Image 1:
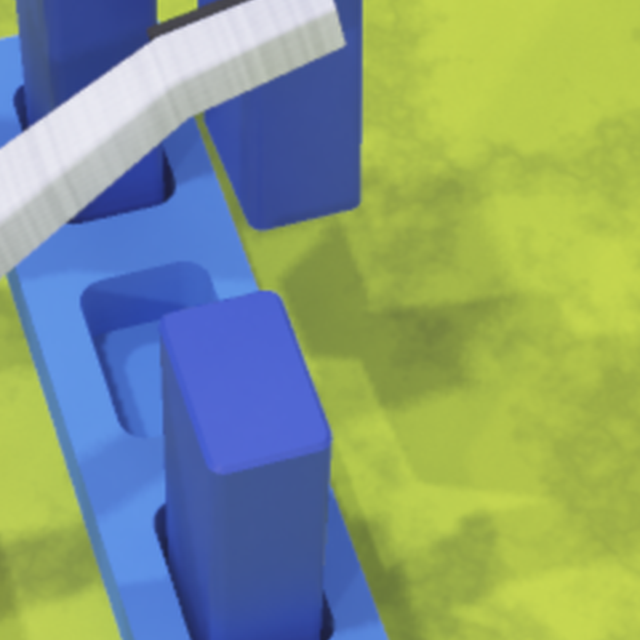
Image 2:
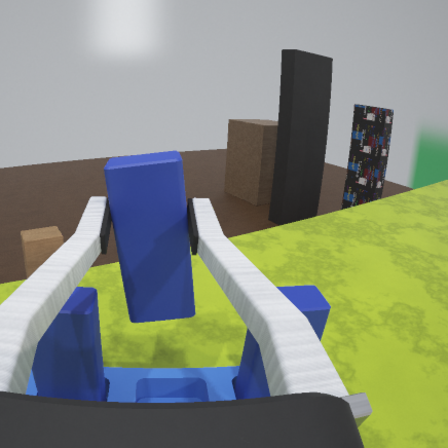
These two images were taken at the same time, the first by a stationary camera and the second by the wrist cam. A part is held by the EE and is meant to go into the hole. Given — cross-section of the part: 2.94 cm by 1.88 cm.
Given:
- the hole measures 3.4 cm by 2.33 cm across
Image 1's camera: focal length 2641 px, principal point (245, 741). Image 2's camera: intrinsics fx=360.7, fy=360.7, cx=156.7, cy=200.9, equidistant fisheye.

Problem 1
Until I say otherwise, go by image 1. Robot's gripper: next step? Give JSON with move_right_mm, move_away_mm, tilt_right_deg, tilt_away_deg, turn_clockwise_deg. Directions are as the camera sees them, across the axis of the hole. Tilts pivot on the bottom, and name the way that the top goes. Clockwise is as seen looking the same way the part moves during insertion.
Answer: {"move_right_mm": -19.5, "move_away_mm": -10.8, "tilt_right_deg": 2, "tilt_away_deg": -7, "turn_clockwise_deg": 0}
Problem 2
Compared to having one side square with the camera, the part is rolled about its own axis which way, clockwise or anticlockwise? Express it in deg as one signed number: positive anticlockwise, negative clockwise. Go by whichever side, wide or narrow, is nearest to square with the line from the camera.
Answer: 16
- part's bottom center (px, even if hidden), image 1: (281, 162)
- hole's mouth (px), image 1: (165, 347)
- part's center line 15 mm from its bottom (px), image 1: (279, 90)
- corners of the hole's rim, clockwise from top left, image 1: (73, 286), (202, 255), (259, 411), (125, 443)
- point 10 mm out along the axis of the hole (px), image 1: (163, 312)
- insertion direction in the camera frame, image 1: [-0.01, 0.46, 0.89]
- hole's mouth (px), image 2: (172, 395)
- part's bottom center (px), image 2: (162, 309)
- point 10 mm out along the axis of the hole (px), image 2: (173, 381)
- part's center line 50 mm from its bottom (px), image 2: (149, 207)
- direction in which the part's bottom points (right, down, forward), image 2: [0.11, 0.94, 0.31]
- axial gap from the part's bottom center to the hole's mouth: 35.5 mm
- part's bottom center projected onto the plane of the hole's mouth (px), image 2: (160, 364)
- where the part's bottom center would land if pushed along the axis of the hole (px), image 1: (278, 296)
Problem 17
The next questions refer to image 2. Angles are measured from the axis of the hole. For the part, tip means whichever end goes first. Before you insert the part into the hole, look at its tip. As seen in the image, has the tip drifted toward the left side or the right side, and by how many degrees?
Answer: The right side, 8 degrees
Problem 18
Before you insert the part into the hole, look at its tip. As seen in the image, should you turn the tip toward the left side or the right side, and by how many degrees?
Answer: The left side, 8 degrees
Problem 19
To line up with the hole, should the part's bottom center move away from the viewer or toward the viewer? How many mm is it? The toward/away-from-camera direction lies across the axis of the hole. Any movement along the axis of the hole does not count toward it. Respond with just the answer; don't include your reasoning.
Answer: toward, 21.3 mm
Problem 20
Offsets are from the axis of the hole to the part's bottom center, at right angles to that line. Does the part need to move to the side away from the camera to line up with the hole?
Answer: No
